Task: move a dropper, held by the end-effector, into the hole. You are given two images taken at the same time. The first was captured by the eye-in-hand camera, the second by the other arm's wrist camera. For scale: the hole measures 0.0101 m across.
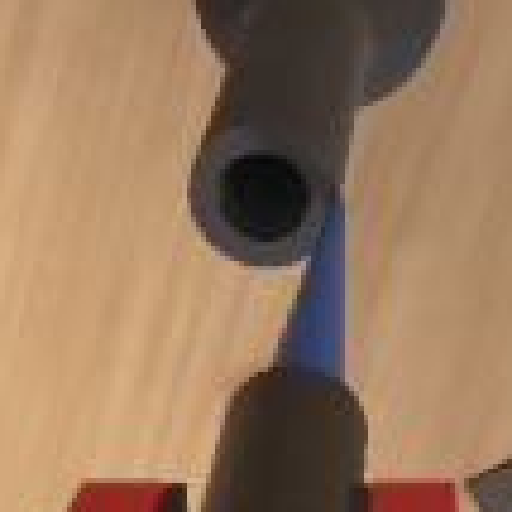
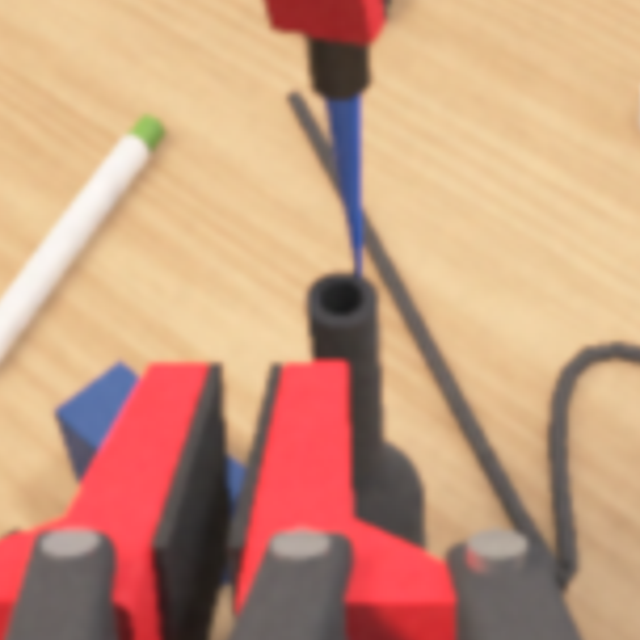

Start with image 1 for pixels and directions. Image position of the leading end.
(337, 204)

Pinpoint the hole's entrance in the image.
(263, 197)

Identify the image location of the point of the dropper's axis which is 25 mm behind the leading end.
(321, 293)

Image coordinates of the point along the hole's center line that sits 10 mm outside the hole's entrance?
(253, 232)

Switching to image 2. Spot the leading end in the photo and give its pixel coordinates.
(358, 273)

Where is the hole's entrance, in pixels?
(341, 298)

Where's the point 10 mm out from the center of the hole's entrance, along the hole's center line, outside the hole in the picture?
(339, 267)

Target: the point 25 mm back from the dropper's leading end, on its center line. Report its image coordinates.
(351, 192)

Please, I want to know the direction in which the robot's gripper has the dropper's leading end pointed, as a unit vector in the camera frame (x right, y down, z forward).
[0.03, 0.59, 0.81]

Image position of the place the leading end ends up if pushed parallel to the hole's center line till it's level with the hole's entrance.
(358, 273)

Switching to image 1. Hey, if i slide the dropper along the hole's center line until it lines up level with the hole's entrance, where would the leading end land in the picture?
(337, 204)

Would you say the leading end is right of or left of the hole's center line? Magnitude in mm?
8 mm right

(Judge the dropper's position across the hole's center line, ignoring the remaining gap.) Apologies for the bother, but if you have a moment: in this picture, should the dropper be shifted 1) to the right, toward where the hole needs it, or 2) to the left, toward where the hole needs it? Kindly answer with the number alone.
2

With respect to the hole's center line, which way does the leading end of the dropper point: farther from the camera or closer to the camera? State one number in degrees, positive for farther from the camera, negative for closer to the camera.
2

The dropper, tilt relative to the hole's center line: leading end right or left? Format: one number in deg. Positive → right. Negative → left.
0

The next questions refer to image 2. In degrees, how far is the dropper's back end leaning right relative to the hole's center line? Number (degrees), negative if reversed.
-1

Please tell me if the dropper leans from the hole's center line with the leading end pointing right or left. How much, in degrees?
1° right
